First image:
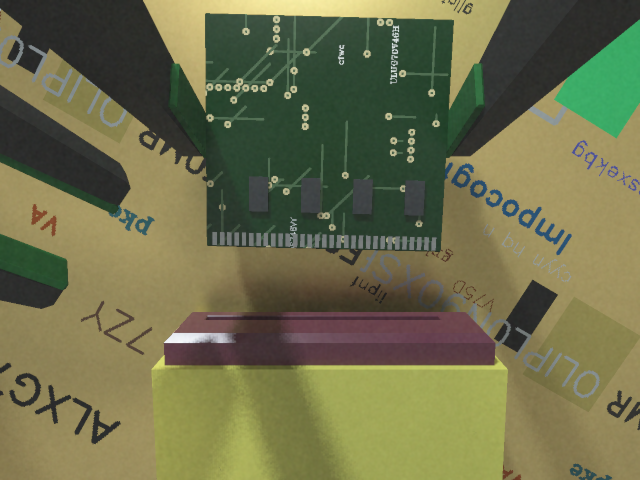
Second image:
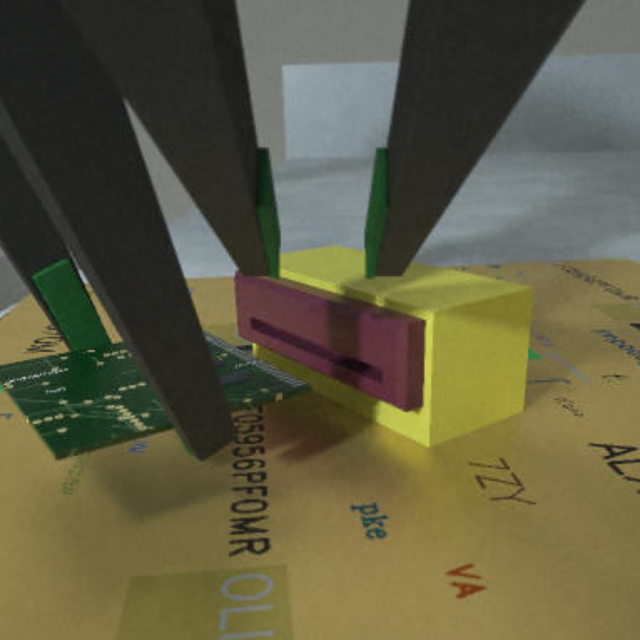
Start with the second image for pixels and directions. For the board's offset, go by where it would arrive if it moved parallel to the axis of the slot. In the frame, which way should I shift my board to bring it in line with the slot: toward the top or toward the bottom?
bottom
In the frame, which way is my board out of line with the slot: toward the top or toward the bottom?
top
